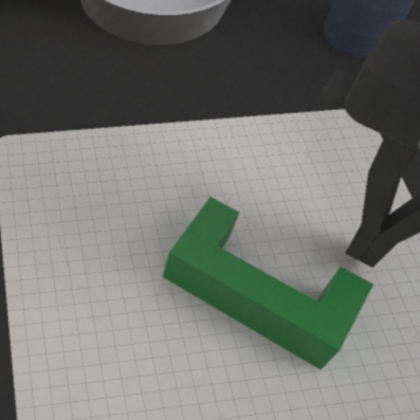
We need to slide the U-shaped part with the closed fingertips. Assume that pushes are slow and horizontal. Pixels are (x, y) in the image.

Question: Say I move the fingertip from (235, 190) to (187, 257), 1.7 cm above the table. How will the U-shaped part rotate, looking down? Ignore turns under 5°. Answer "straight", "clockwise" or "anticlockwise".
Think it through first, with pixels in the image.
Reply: In the image, it goes mostly down.
The center of mass is at (259, 287).
The push's line passes left of the center of mass.
Pushing down, left of the center of mass, turns it counterclockwise.
Answer: anticlockwise
